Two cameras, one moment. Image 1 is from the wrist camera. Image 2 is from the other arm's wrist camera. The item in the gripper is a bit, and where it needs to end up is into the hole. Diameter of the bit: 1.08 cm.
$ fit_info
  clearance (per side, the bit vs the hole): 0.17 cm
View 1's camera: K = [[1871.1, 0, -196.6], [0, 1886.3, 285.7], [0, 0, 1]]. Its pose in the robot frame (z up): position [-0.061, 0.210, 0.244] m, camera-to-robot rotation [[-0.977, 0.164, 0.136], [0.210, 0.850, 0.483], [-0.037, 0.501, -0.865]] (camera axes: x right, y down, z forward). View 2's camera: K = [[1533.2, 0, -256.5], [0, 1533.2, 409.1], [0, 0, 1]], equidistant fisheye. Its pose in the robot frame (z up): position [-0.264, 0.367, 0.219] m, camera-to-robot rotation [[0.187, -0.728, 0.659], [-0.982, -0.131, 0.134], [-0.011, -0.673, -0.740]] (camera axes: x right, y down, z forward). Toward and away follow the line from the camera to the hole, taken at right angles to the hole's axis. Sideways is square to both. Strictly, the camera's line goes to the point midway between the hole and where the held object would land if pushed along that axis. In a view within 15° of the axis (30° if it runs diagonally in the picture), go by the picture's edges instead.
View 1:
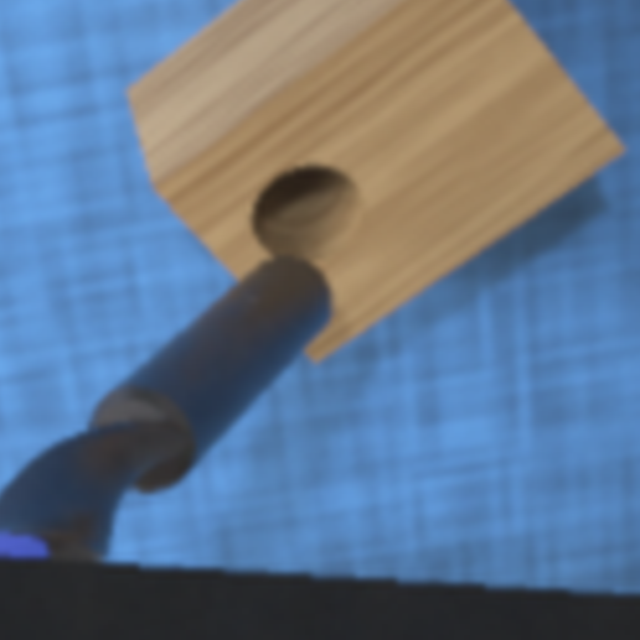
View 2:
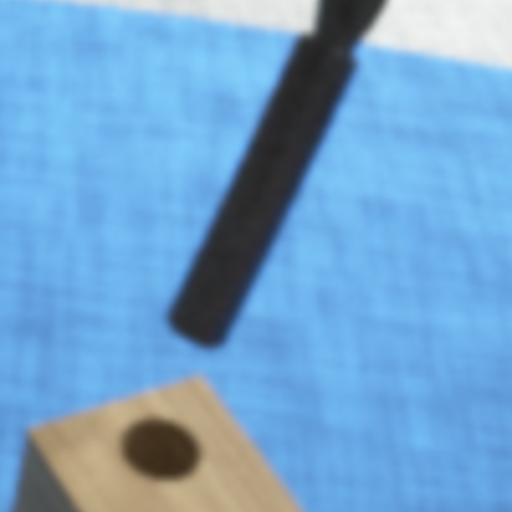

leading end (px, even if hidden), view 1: [290, 297]
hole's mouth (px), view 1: [307, 214]
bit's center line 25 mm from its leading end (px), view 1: [224, 360]
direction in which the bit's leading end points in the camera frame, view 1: [0.50, -0.27, 0.82]
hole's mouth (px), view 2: [160, 449]
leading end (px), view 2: [191, 336]
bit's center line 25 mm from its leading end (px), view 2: [259, 196]
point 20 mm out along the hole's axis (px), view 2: [184, 365]
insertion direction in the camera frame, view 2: [0.01, 0.67, 0.74]
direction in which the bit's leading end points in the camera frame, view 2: [-0.34, 0.85, 0.40]
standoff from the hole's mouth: 20.8 mm
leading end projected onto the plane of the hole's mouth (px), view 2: [167, 423]
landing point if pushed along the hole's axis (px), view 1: [259, 214]
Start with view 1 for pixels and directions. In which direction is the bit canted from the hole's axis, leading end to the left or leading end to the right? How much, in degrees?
20° right
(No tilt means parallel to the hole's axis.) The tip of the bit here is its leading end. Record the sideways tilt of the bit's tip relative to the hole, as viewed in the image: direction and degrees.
Right, 20°
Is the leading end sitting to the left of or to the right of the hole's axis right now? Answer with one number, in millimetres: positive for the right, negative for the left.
-5.5
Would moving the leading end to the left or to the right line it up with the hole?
right
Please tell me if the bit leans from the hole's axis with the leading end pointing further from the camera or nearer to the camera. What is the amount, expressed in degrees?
23° further
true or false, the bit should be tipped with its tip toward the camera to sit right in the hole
true
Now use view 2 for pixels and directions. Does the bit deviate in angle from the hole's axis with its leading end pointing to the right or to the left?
left
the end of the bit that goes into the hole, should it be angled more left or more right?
right
